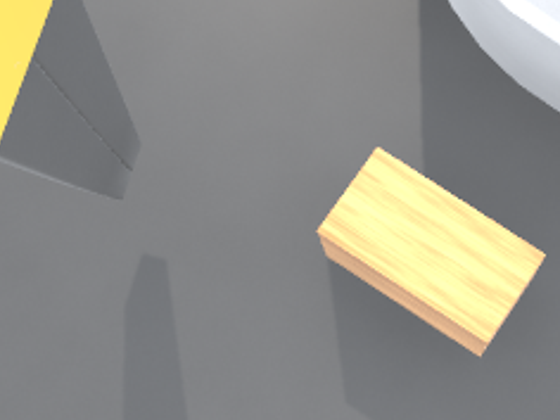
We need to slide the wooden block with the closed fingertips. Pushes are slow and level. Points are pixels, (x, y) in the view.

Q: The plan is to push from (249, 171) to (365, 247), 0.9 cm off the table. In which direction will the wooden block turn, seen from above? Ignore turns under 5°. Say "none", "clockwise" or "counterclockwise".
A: counterclockwise

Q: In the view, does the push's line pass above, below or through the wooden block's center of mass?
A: Below it

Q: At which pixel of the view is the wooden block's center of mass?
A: (430, 255)

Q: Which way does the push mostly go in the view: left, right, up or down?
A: right
